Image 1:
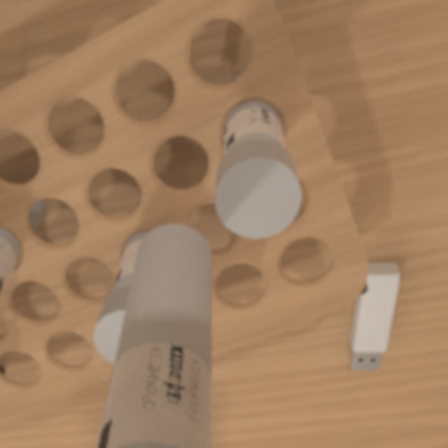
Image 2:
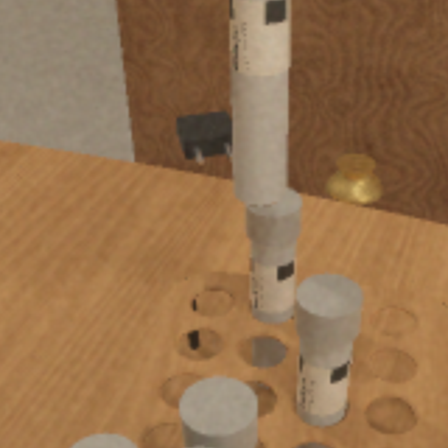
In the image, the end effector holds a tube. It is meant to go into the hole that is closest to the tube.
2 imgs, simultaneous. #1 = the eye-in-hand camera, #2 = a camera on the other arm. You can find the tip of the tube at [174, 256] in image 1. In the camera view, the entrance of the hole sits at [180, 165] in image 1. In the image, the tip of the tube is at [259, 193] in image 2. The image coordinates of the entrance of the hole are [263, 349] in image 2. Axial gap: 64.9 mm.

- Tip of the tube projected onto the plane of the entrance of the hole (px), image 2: [261, 341]
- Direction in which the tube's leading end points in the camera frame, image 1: [0.05, -0.60, 0.80]
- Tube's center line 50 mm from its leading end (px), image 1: [159, 406]
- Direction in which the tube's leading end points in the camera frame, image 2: [0.04, 0.76, 0.64]
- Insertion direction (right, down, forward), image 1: [0.08, -0.59, 0.80]
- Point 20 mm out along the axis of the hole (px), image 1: [176, 190]
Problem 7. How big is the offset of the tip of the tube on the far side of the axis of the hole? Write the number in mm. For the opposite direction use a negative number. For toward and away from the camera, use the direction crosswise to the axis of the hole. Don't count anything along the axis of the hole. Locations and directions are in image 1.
-3.6
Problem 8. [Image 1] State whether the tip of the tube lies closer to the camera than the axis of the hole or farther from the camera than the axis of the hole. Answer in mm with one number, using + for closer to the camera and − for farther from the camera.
+3.6
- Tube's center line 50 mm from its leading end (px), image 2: [259, 46]
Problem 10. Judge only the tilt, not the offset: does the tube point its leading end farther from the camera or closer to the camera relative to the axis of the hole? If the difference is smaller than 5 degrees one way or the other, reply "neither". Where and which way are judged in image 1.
neither
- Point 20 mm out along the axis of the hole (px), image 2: [263, 308]
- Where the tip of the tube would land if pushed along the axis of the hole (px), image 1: [190, 155]
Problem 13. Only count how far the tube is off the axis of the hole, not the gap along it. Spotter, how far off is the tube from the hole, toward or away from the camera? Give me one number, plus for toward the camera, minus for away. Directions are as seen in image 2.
-4.3 mm
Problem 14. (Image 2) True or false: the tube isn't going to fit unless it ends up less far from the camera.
True
